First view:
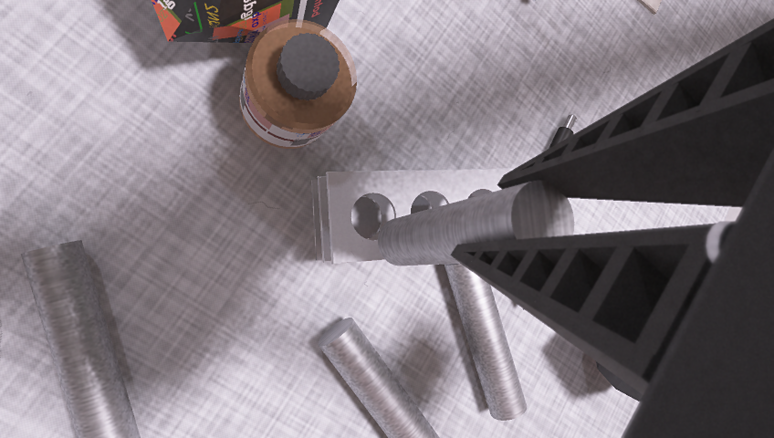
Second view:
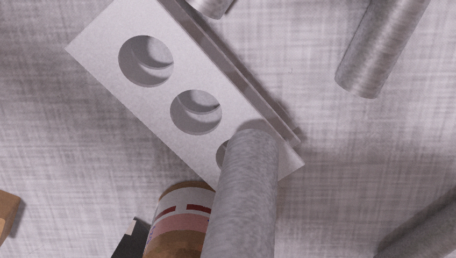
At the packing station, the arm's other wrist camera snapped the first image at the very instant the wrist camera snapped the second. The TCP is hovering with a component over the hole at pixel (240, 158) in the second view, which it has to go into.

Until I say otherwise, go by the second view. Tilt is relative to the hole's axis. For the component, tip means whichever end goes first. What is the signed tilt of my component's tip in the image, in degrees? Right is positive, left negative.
5.0°
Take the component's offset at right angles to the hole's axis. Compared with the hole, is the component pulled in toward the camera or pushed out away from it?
Pulled in
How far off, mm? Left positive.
-4.9 mm
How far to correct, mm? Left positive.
4.9 mm
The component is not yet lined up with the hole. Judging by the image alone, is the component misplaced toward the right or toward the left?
Toward the right
